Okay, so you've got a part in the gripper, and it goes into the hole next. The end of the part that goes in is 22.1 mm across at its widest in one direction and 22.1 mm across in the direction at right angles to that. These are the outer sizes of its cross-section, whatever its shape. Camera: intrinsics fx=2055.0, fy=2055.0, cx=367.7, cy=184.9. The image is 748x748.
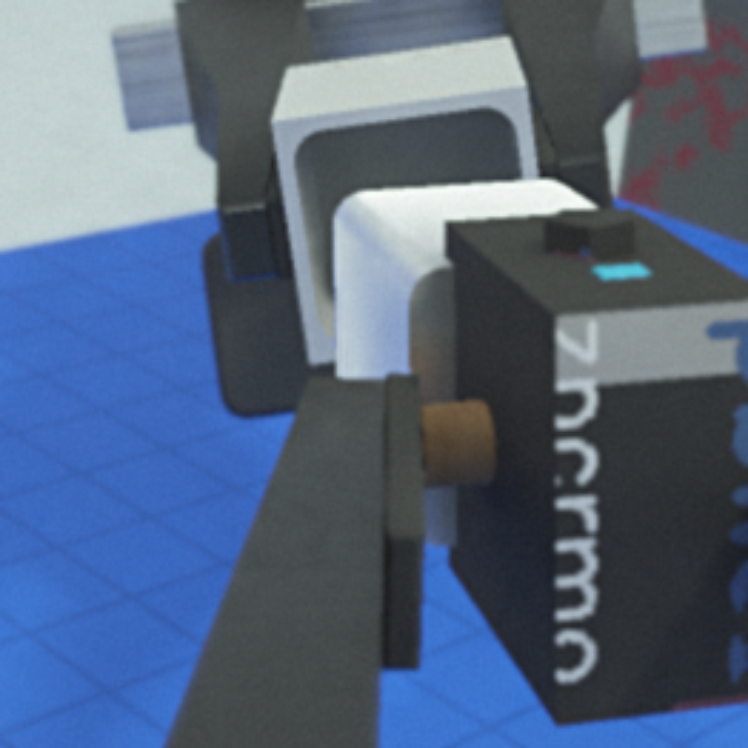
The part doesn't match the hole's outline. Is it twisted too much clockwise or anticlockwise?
clockwise

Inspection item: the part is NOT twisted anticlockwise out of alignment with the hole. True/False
True
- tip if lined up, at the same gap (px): (420, 307)
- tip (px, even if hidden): (453, 303)

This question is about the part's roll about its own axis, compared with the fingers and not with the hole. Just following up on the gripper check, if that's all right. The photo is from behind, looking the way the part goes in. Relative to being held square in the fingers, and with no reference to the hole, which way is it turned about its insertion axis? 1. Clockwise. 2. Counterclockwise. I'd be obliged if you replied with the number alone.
2

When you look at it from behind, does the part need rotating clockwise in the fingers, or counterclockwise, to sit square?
clockwise
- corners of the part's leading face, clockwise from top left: (336, 197), (565, 182), (565, 405), (341, 425)

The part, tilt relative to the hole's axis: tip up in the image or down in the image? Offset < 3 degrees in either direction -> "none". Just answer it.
none
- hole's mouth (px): (416, 227)
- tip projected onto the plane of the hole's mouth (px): (445, 223)

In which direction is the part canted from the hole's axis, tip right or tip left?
left

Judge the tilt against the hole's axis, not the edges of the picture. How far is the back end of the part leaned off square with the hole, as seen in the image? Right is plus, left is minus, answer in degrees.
13°

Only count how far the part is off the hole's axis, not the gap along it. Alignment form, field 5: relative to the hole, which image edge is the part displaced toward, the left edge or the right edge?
Right edge
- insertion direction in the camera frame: [0.01, -0.22, 0.97]
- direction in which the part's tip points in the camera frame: [-0.21, -0.20, 0.96]
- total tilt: 13 degrees
